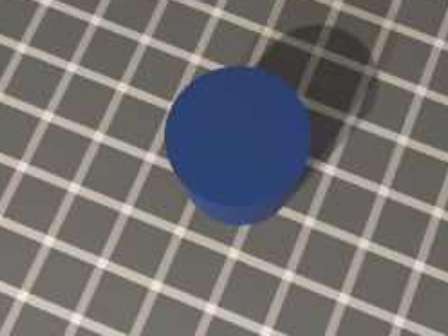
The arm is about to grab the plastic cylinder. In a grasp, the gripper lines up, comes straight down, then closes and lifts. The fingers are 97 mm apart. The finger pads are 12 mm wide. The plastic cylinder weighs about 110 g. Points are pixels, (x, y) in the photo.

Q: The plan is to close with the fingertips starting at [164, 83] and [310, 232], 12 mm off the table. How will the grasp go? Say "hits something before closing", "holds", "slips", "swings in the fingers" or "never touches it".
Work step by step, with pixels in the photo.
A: Way in: clear.
The fingers overlap it by 34 mm from their tips.
Width at the pads: 55 mm
Once gripped, the pads press on it head-on.
Weight: about 110 g
Center of mass: [239, 152], 1 mm horizontally from the middle of where it's gripped
The pads can hold that.
Answer: holds
